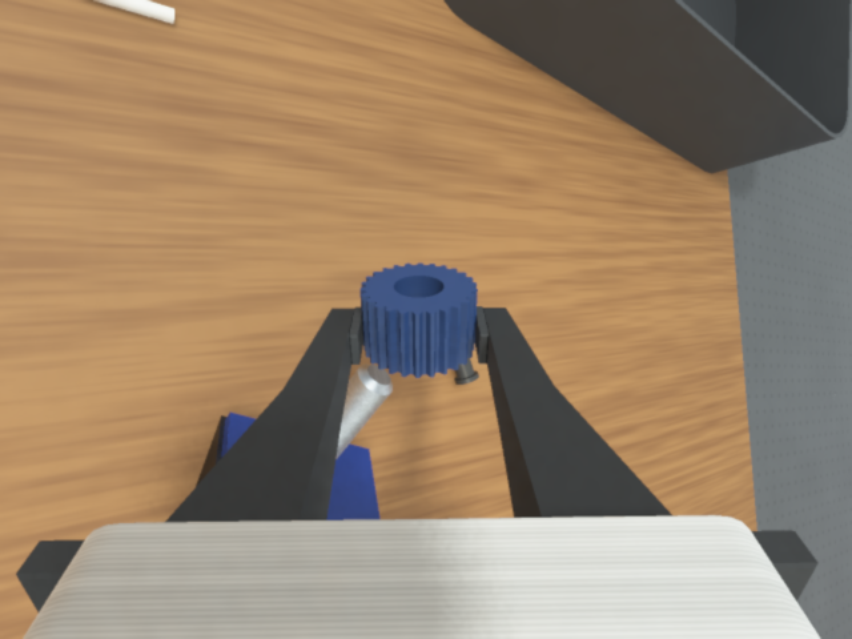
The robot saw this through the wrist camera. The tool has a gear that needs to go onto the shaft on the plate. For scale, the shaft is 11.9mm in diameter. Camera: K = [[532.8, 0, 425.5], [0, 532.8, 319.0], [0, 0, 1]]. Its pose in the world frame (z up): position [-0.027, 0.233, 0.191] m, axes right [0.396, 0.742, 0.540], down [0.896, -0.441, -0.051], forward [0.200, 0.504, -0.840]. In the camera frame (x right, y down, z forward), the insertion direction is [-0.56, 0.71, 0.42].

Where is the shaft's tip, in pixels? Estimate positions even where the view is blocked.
[379, 374]
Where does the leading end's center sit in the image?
[419, 345]
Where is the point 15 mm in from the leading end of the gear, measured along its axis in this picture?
[418, 296]
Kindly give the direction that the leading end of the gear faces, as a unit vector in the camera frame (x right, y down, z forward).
[0.00, 0.87, 0.49]
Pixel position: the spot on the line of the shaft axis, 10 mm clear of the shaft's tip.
[398, 351]
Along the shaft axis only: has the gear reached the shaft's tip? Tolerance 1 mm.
No
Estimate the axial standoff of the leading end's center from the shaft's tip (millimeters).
16.5 mm
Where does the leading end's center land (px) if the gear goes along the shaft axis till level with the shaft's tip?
[387, 385]
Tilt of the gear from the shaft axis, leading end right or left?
Right
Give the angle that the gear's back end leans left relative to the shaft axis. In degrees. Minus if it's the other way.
33
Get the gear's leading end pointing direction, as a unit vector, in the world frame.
[0.88, -0.14, -0.46]
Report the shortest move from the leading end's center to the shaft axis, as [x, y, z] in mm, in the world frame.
[-3.2, 0.4, -2.6]
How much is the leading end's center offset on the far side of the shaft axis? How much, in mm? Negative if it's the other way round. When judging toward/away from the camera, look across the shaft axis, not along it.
-1.9
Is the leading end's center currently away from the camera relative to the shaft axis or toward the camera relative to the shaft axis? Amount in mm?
Toward, 1.9 mm
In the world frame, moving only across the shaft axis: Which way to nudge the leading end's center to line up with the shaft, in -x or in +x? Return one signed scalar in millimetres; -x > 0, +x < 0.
3.2
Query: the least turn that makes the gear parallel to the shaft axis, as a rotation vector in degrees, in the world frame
[-9, 23, -24]
